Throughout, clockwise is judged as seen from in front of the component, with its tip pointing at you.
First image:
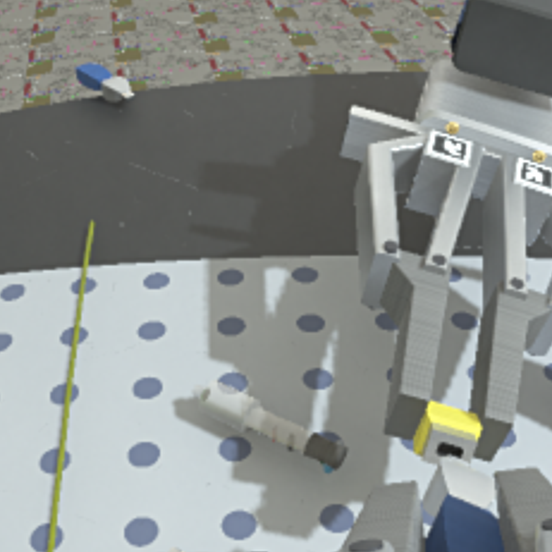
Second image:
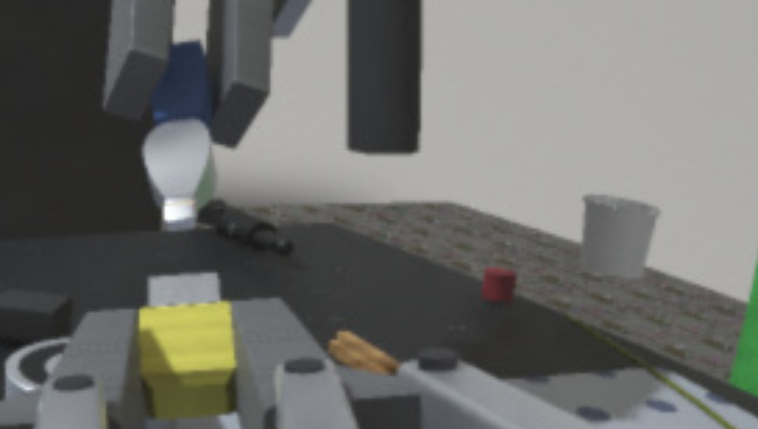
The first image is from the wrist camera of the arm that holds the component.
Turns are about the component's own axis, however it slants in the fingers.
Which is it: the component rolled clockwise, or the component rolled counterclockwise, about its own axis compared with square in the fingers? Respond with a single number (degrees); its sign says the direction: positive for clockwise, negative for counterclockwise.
-31
